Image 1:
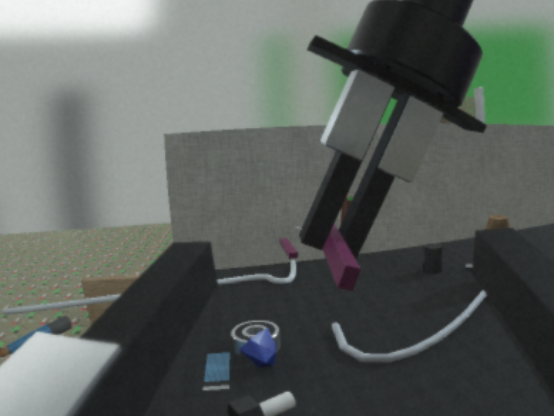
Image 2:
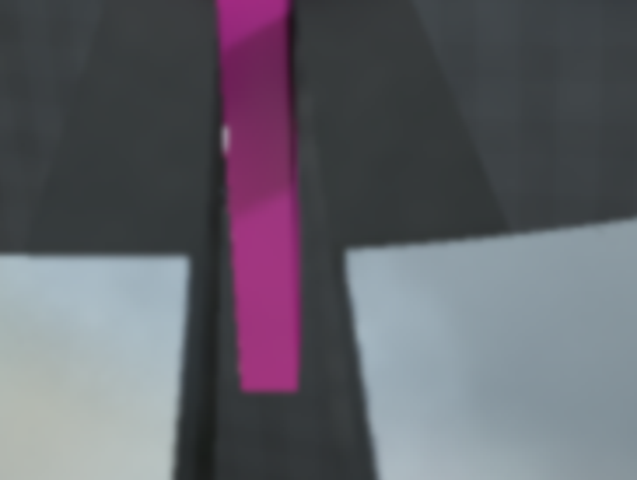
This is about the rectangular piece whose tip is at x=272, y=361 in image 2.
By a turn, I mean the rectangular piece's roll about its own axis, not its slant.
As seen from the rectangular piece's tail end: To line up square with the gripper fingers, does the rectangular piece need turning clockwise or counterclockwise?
Counterclockwise
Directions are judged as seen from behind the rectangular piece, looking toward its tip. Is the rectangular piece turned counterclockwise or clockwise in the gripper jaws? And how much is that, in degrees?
Clockwise, 6°
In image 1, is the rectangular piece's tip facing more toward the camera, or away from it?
Toward
